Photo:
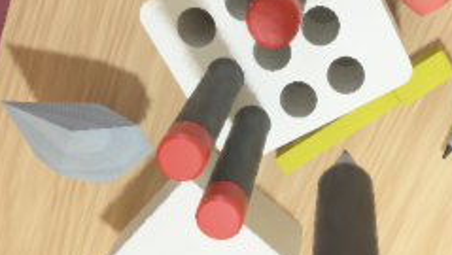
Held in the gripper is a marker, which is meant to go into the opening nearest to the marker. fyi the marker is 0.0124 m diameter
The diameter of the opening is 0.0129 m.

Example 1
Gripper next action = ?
It's lined up and straight, so push it straight in.
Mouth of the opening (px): (345, 75)
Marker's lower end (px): (345, 152)
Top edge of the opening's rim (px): (345, 56)
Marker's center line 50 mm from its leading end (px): (345, 234)
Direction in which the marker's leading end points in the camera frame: [0.00, -0.45, 0.89]
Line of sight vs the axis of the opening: 13 degrees
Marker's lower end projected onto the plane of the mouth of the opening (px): (345, 75)
